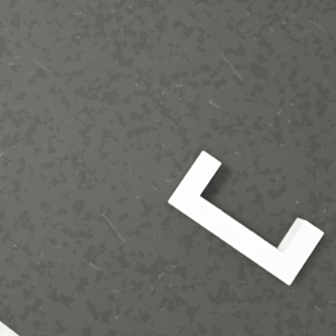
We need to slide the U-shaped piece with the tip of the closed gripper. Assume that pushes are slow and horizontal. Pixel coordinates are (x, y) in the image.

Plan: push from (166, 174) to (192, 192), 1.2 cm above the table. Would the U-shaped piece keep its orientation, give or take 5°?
Yes.
